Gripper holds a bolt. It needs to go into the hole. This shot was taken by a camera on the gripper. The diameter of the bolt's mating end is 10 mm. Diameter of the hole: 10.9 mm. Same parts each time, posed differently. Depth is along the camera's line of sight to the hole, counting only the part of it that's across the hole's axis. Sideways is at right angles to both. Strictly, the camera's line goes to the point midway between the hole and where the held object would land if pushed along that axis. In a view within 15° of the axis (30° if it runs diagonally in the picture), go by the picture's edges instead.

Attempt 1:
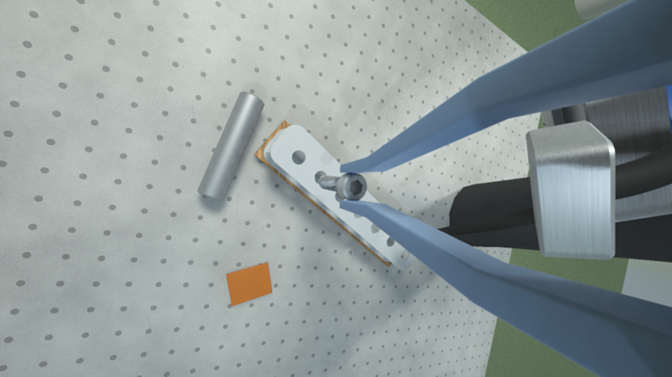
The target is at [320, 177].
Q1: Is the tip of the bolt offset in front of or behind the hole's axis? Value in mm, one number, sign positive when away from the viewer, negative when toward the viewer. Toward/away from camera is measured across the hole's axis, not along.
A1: -6.9
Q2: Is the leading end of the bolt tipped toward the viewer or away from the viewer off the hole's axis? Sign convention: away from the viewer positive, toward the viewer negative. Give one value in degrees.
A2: 0
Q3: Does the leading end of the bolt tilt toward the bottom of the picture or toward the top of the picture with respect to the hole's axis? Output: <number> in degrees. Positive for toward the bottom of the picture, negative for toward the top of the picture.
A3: 0
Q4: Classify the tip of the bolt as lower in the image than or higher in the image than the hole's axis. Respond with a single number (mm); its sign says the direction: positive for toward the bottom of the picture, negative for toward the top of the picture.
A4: +2.7
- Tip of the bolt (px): [324, 181]
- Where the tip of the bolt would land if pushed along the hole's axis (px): [312, 179]
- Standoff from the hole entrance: 23.8 mm

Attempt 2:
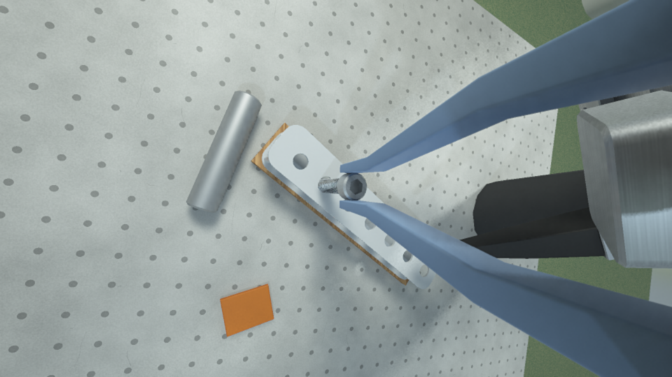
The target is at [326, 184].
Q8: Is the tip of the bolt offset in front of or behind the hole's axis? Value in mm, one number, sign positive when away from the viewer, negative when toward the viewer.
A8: -1.9
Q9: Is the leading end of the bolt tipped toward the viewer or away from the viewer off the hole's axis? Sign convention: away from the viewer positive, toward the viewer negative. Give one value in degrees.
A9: -2
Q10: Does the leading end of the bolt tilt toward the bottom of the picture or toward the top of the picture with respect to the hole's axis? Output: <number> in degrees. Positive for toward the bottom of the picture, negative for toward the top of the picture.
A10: 0
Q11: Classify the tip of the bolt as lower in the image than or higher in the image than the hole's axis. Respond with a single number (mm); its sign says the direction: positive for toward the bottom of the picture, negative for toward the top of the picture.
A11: +1.1
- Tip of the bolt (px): [323, 185]
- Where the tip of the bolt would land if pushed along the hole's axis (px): [323, 185]
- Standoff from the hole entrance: 0.3 mm

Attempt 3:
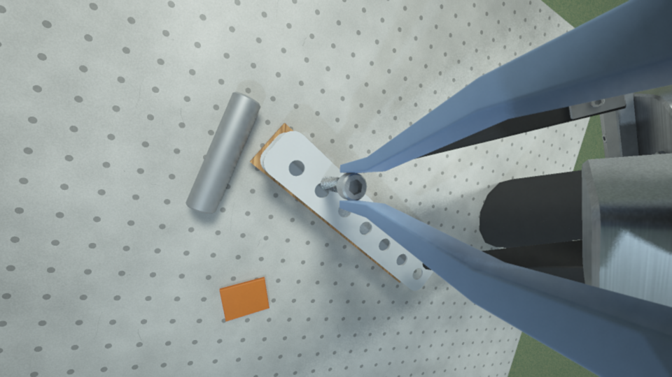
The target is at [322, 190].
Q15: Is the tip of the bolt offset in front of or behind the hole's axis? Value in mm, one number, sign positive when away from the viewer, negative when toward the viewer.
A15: +0.6
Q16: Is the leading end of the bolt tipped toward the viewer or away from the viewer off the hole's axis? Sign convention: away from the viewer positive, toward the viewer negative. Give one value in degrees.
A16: 0
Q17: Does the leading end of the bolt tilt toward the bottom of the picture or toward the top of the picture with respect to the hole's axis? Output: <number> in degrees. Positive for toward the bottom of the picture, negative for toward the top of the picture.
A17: +6
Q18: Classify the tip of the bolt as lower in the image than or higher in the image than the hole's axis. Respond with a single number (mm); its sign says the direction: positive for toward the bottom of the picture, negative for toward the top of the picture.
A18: -5.9
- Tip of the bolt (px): [326, 183]
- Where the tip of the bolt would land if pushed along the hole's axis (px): [326, 183]
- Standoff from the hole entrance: 0.6 mm

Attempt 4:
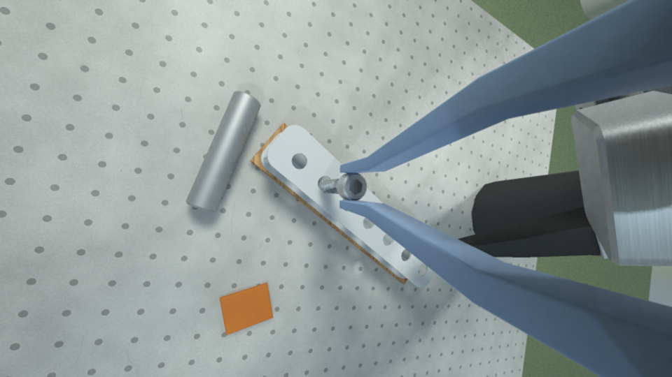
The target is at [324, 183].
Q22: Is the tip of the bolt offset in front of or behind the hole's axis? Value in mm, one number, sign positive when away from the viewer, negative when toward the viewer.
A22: -0.3
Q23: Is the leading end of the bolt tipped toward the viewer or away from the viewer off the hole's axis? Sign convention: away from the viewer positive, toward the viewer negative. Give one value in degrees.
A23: 0
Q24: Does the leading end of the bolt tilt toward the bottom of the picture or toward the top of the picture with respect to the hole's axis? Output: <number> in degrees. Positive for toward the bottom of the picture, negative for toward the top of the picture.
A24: 0
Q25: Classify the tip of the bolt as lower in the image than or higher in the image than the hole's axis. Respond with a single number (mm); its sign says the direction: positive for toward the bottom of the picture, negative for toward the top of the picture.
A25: +1.6
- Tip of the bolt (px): [325, 185]
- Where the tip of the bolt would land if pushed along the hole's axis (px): [324, 185]
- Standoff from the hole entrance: 1.9 mm

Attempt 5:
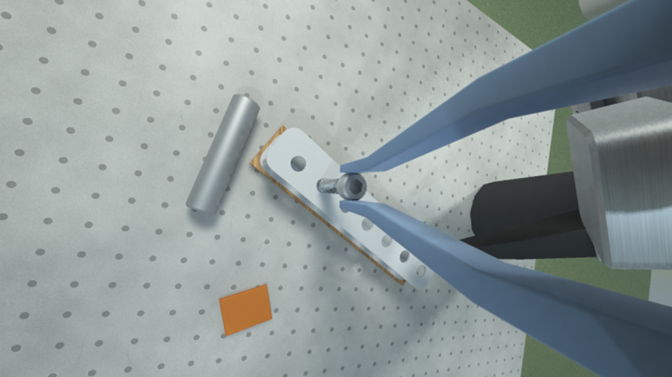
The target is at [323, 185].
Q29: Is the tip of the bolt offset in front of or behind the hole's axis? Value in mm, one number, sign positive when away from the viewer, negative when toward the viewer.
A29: 0.0
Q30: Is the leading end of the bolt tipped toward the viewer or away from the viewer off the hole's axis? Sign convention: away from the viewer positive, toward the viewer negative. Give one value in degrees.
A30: 0
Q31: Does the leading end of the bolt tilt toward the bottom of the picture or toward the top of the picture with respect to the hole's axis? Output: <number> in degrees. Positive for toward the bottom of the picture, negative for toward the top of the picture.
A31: 0
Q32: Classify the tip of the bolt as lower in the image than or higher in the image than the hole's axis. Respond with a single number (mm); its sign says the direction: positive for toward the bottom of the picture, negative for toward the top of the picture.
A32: 0.0
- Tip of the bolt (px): [325, 185]
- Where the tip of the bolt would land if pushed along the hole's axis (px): [323, 185]
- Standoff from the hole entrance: 3.5 mm

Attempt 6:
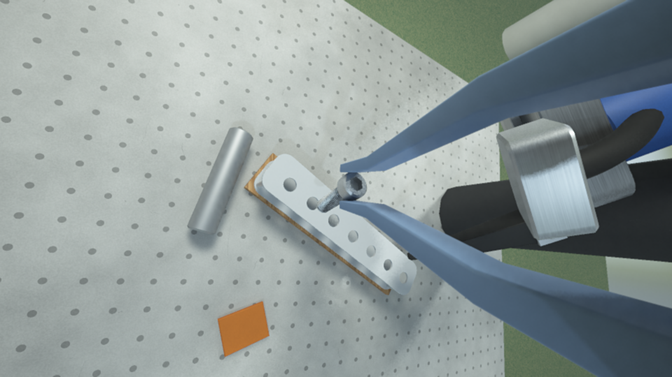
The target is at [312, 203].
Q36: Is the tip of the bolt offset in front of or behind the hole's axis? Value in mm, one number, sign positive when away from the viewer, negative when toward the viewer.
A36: -7.6
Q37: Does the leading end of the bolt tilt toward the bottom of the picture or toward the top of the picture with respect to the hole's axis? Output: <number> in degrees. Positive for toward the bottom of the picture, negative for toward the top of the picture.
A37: +14
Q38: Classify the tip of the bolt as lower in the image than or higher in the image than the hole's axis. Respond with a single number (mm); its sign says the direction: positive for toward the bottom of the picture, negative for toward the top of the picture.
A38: +3.1
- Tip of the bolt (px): [322, 206]
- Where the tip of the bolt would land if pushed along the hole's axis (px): [304, 208]
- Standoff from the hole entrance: 30.1 mm

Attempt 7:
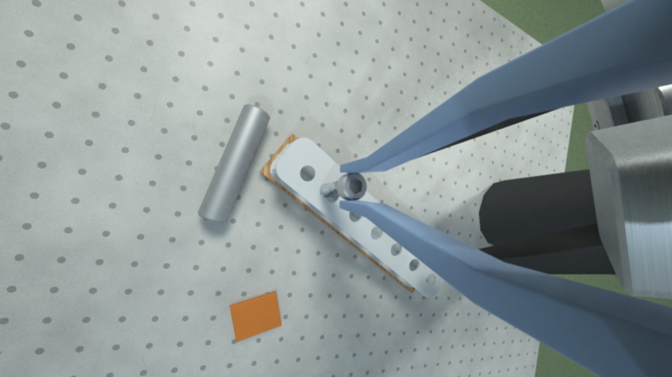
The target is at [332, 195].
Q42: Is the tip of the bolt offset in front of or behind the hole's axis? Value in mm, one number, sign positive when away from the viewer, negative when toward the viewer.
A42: -6.0
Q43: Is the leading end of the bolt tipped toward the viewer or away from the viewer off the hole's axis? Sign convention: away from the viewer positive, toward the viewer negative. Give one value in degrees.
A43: -1
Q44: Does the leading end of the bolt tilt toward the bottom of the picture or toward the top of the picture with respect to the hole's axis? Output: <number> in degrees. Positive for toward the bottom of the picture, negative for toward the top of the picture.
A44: +6
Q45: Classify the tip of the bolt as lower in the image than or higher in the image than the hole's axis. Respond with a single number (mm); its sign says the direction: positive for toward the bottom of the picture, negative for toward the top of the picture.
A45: -2.5
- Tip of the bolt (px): [325, 190]
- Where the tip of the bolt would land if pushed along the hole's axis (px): [325, 190]
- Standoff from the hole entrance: 0.8 mm

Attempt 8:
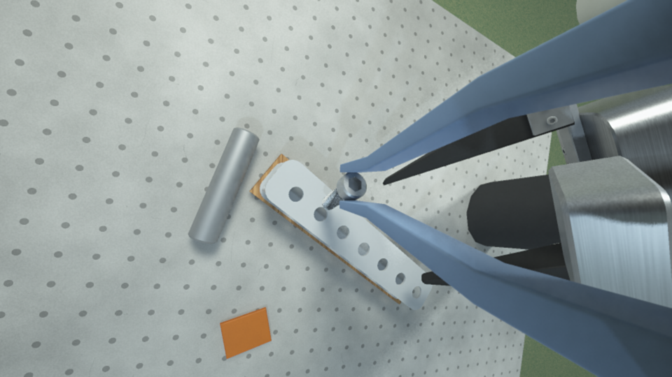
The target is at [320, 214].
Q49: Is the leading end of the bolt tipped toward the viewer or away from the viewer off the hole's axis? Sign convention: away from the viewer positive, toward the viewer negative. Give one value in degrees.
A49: +7
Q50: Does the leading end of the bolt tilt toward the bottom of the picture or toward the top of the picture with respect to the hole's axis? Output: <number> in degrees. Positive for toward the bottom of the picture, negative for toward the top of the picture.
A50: +18
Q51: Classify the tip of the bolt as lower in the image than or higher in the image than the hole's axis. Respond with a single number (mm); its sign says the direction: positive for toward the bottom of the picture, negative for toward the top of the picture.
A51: -8.8
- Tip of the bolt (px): [328, 203]
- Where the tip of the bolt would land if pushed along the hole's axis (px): [321, 202]
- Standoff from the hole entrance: 11.7 mm
